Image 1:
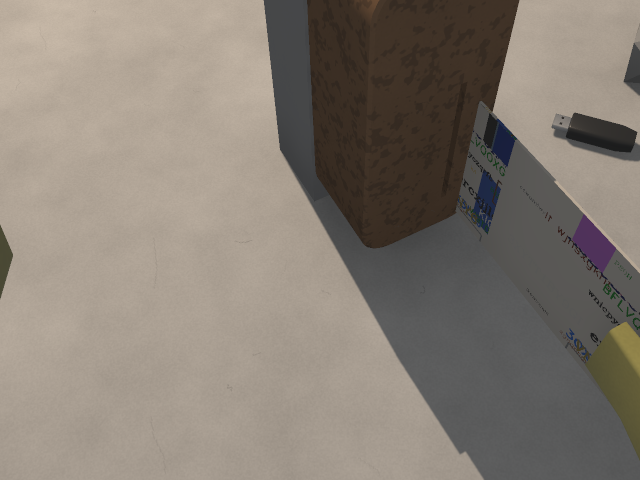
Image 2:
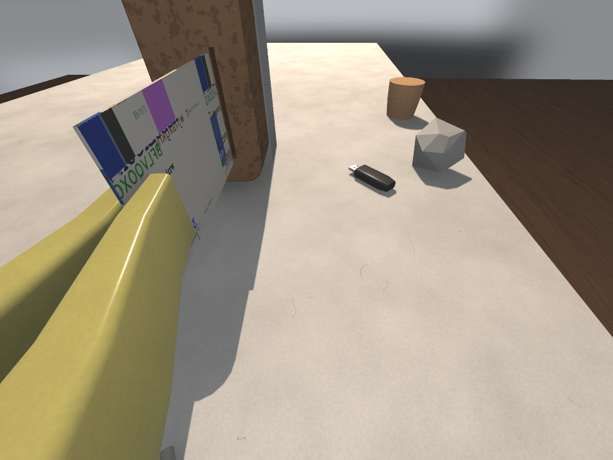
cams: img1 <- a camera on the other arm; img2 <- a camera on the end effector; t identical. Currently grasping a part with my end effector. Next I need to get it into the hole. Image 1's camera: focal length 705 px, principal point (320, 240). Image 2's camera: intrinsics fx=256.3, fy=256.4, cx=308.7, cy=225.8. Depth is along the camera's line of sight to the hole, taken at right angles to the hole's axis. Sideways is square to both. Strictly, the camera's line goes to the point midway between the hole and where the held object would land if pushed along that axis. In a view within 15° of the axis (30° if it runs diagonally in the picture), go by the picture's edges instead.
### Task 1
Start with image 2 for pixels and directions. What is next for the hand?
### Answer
It's lined up and straight, so guide it straight in.
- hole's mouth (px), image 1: (452, 145)
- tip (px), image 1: (467, 160)
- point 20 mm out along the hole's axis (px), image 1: (487, 185)
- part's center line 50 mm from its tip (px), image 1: (564, 273)
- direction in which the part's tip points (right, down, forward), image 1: [-0.46, -0.72, 0.52]
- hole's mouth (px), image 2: (224, 110)
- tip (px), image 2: (221, 115)
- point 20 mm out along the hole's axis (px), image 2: (214, 124)
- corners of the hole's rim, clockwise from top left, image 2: (208, 47), (213, 47), (237, 158), (233, 158)
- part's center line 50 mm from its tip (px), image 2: (187, 163)
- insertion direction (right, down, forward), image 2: [0.00, -0.67, 0.74]
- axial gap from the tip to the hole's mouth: 8.0 mm
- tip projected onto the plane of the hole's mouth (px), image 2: (225, 110)
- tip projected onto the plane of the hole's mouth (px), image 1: (453, 145)
